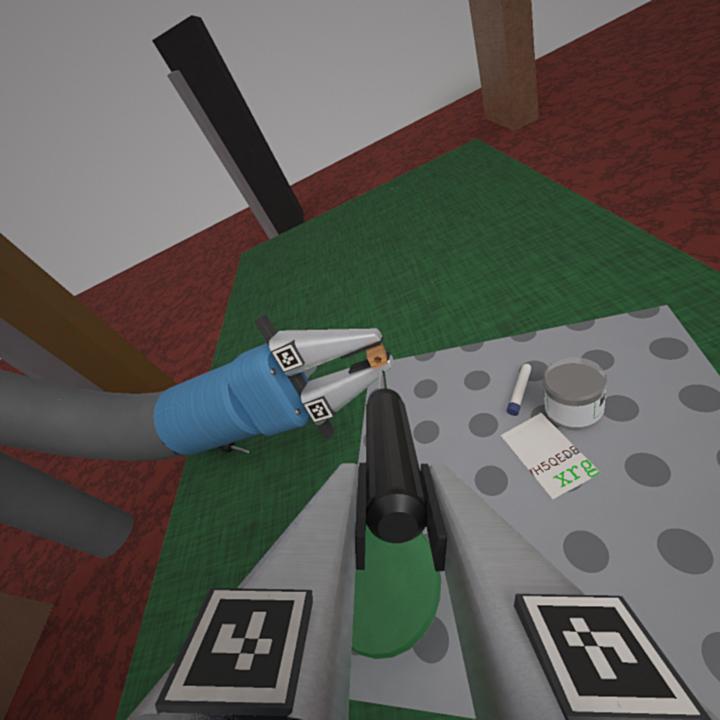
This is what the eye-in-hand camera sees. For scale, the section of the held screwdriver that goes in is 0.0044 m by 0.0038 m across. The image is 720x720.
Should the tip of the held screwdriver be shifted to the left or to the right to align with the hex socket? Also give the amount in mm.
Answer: 1.2 mm left
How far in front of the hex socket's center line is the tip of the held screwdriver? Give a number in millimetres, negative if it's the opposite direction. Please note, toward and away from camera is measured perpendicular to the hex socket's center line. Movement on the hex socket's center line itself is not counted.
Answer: 0.1
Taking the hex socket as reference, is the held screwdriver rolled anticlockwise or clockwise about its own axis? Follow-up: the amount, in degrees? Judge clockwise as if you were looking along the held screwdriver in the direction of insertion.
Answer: Can't tell exactly from this view: somewhere between 15.0° clockwise and 20.0° anticlockwise. A closer look or another angle would help.
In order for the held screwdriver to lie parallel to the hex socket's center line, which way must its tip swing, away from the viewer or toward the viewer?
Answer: toward
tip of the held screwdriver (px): x=381, y=372
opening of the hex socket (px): x=377, y=360
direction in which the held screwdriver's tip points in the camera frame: [0.01, -0.32, 0.95]
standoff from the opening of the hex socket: 20.1 mm
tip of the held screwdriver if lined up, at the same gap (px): x=379, y=373
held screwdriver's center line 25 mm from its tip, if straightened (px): x=384, y=392
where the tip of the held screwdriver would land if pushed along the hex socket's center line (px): x=379, y=359
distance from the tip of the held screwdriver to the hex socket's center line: 1.2 mm
